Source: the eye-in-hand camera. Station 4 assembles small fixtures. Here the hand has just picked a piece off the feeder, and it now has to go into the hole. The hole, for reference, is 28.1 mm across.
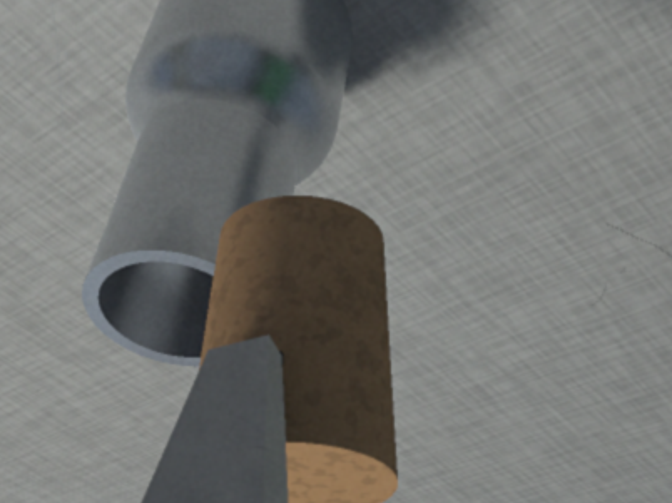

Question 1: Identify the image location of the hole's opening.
(174, 312)

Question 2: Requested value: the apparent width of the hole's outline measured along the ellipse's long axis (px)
155

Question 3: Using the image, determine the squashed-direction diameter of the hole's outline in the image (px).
91

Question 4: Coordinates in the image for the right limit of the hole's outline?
(249, 328)

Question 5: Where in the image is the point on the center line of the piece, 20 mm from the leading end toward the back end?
(296, 356)

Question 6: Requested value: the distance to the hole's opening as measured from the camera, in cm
18.7 cm

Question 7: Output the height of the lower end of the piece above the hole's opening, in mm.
3

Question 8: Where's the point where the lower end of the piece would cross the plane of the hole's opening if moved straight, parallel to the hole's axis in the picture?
(305, 226)

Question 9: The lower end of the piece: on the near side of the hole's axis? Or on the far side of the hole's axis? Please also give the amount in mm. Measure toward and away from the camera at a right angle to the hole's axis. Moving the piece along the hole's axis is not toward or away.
31 mm to the near side

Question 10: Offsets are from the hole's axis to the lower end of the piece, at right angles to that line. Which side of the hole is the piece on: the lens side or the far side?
the lens side

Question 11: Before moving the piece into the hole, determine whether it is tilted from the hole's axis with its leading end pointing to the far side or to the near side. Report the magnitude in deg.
7° to the near side

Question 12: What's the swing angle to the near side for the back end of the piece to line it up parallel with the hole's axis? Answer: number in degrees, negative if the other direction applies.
7

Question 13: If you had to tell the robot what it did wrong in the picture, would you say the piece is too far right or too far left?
I'd say it's too far right.
